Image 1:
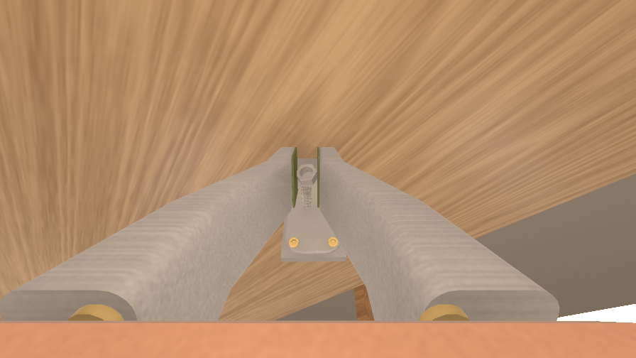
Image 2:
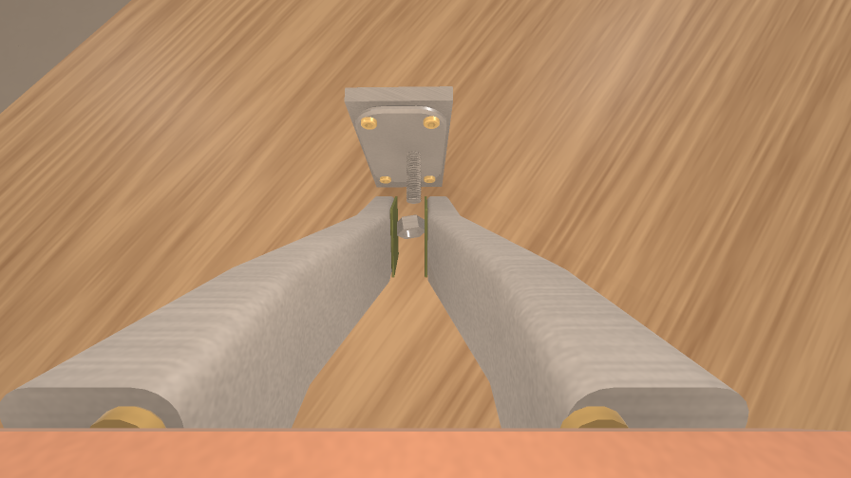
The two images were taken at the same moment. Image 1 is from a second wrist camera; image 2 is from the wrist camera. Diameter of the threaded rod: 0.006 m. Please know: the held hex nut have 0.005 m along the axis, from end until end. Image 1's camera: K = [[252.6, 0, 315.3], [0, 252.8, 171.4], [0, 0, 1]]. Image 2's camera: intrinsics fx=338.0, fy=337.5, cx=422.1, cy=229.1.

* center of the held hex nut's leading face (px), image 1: (308, 177)
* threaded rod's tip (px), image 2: (413, 201)
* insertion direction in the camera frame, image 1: [0.01, 0.67, 0.74]
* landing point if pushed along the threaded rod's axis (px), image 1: (308, 188)
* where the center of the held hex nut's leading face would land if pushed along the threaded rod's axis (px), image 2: (409, 199)
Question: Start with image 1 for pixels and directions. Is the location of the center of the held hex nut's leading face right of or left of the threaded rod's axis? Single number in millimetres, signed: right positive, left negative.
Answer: 1.3
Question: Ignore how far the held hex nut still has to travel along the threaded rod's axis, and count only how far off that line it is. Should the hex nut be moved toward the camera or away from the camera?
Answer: away from the camera
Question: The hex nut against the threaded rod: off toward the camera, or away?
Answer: toward the camera
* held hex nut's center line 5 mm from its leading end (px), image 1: (306, 172)
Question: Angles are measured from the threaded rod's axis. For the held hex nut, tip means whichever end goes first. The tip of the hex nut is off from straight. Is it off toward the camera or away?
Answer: away
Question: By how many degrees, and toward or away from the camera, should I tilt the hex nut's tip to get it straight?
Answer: 9 degrees, toward the camera.
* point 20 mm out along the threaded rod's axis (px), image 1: (304, 158)
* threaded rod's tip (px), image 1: (305, 184)
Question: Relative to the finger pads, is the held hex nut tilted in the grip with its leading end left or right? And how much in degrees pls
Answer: 9° right
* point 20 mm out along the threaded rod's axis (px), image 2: (413, 251)
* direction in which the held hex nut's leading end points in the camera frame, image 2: [-0.16, -0.90, 0.40]
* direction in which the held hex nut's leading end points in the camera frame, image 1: [0.16, 0.53, 0.83]
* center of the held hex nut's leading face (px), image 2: (409, 221)
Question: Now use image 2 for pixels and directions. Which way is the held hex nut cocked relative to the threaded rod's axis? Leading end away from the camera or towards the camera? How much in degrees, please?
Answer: 10° away
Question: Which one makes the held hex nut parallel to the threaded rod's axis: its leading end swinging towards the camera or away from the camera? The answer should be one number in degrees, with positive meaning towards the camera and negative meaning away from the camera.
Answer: 10
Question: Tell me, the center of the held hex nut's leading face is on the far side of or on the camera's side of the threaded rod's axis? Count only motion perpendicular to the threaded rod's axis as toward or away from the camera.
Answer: camera's side
